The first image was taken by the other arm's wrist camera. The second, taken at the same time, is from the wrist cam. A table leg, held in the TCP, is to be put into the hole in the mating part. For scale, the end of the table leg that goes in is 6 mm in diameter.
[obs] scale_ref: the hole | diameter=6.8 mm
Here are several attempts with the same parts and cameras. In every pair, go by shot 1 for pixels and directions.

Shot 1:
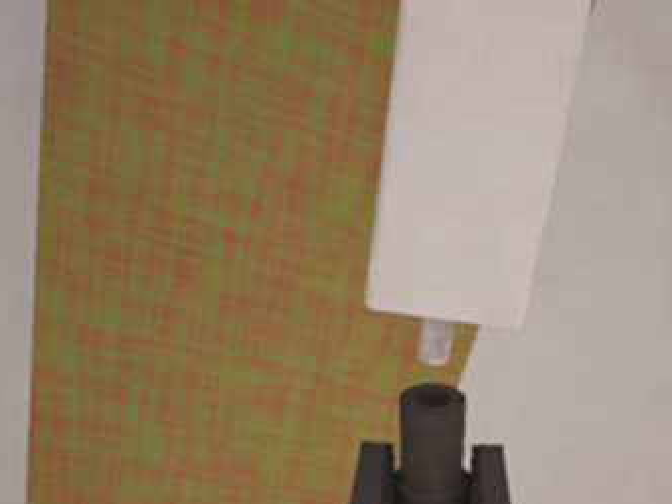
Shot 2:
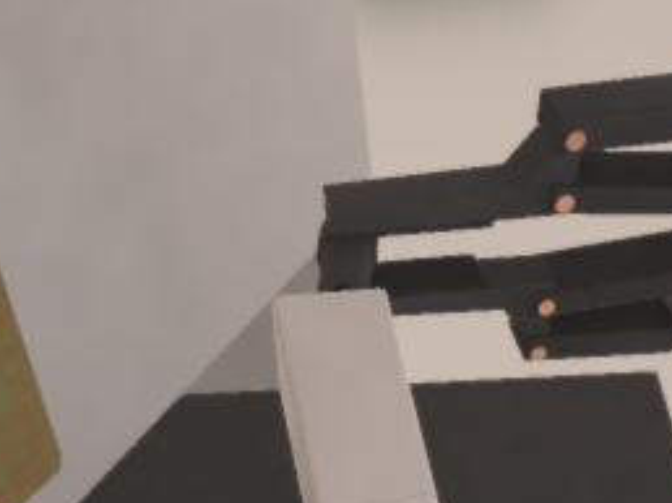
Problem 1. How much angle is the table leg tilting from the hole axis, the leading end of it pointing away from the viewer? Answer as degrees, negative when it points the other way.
10
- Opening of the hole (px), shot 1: [432, 398]

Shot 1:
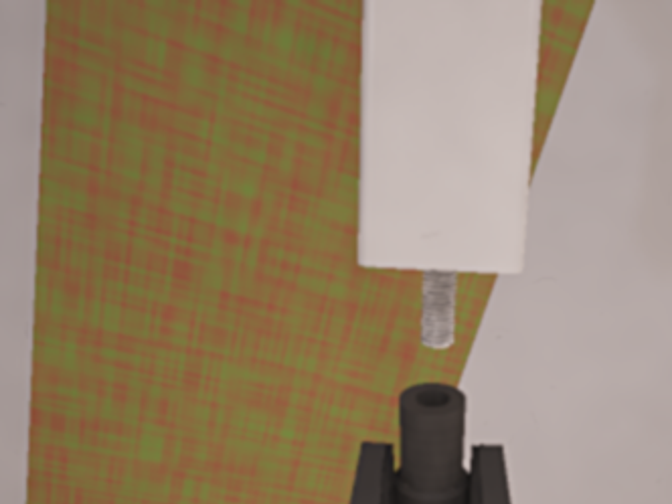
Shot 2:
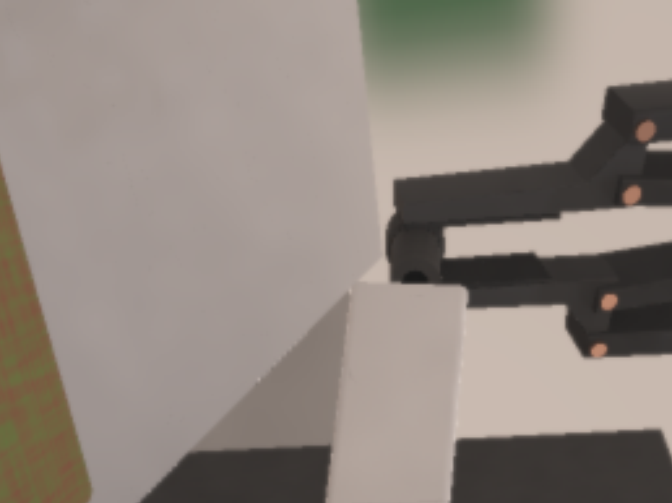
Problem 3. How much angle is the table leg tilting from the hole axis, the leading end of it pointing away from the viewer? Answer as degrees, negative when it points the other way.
-3
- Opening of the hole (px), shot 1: [432, 398]

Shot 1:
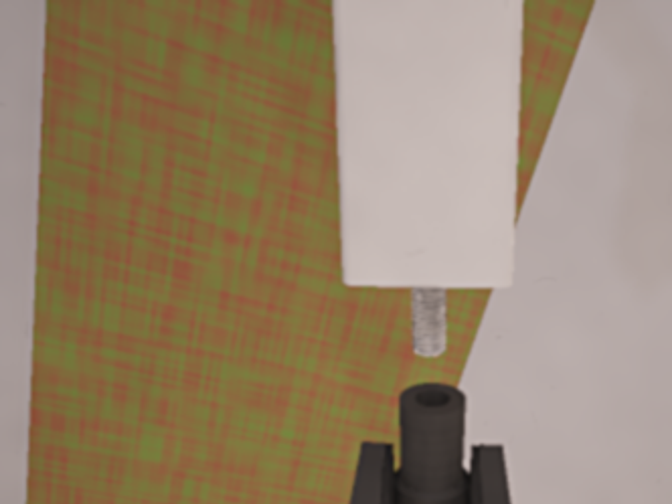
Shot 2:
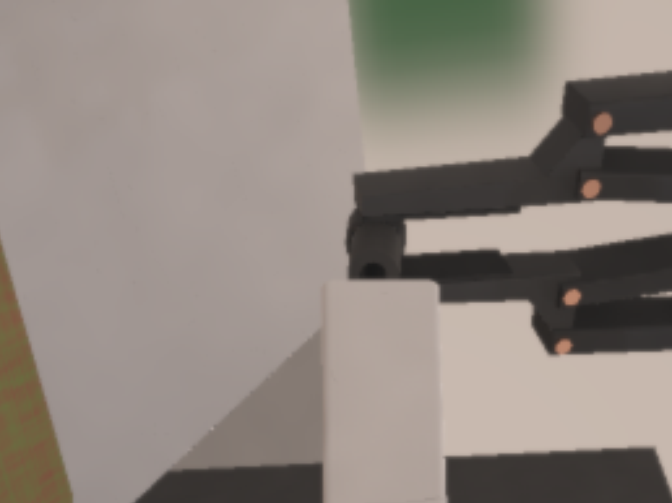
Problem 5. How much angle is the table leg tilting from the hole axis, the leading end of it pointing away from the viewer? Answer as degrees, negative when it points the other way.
2
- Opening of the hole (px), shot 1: [432, 398]

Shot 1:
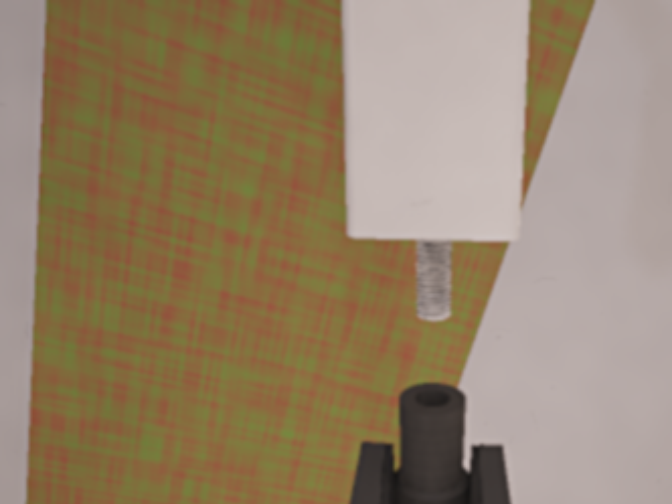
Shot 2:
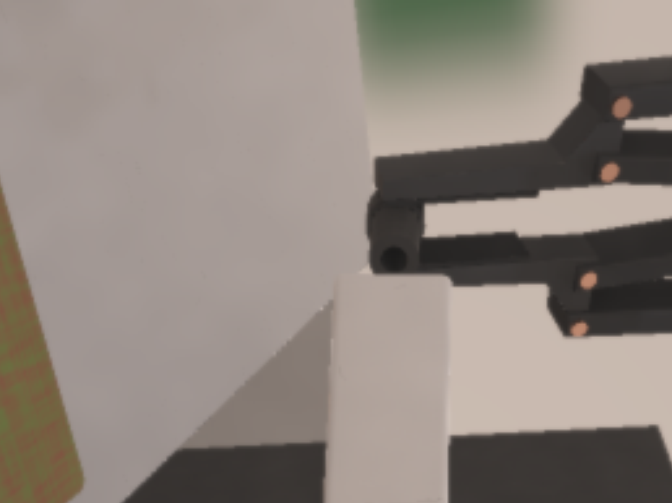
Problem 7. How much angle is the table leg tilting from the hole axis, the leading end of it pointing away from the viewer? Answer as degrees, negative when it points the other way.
0
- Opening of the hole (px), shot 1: [432, 398]

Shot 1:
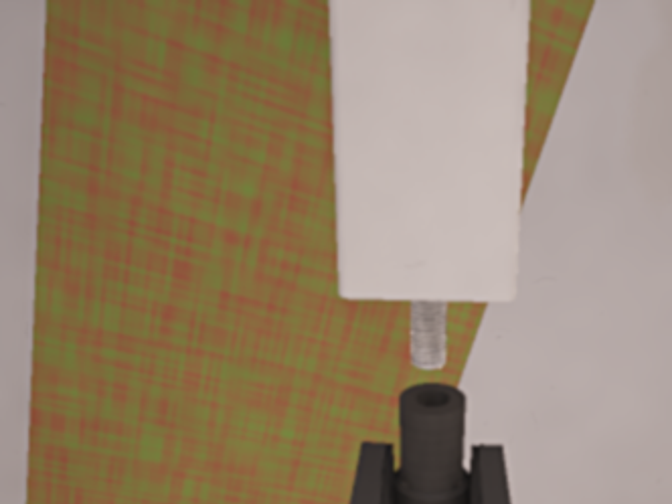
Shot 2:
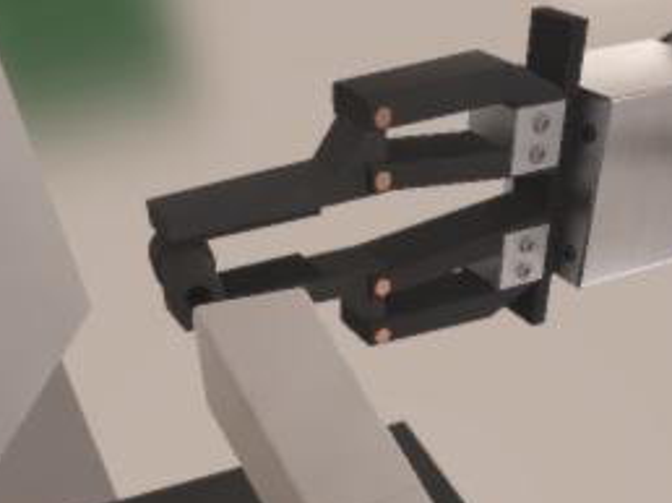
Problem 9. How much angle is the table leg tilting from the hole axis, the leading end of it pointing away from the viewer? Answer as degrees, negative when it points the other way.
2
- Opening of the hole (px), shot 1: [432, 398]

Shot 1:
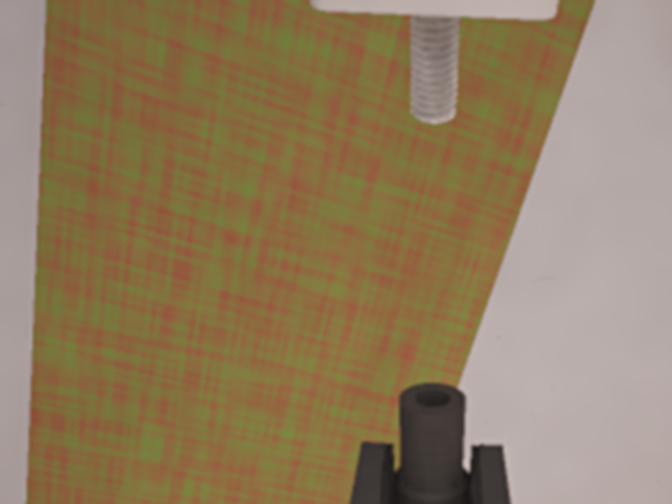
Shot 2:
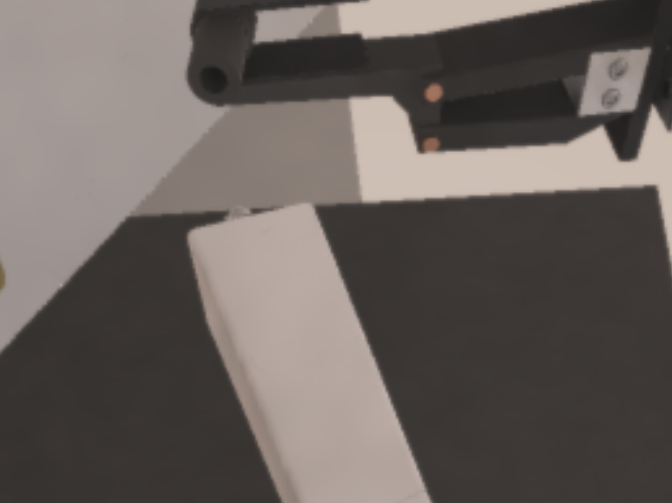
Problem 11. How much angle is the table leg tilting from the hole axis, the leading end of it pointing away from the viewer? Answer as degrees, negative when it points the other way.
21
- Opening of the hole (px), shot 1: [432, 398]
